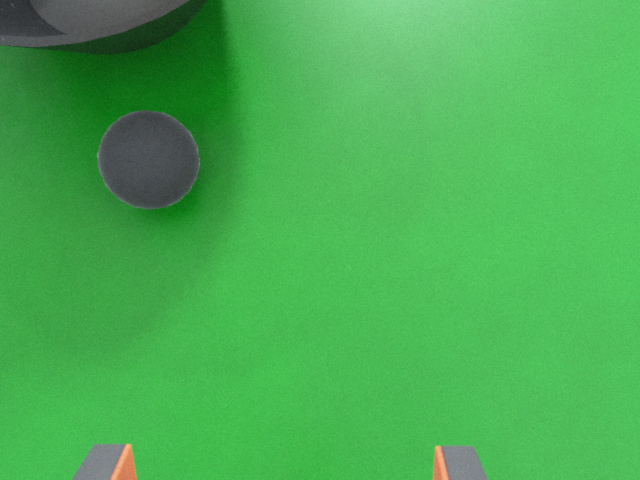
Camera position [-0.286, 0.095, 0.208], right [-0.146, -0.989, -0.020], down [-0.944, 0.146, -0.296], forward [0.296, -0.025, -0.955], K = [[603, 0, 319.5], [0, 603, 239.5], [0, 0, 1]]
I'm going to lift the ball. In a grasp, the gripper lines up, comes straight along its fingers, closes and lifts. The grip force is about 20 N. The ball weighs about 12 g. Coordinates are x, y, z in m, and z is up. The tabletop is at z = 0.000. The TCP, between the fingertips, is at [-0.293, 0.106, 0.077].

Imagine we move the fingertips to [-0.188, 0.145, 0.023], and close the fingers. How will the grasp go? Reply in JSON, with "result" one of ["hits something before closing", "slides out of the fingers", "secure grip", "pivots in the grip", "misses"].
{"result": "secure grip"}
